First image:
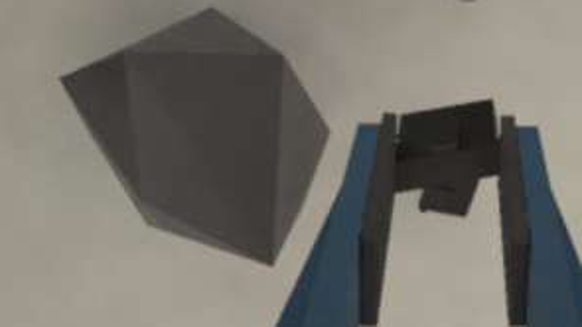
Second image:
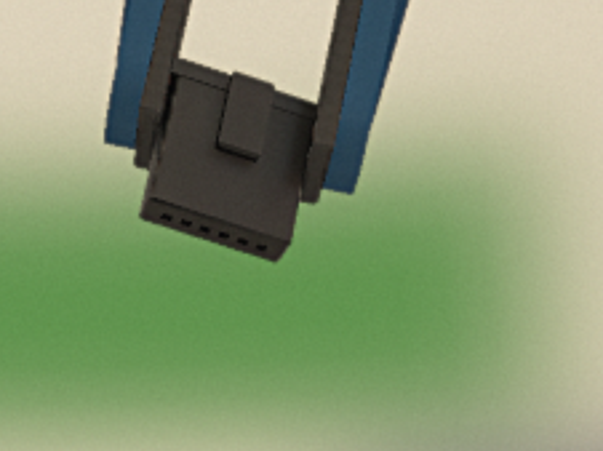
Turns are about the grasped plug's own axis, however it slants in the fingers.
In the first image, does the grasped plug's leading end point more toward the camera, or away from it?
away
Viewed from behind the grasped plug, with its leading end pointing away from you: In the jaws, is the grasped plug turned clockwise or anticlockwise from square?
anticlockwise
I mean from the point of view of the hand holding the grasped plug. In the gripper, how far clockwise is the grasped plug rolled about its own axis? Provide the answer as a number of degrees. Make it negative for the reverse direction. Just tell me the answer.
-12
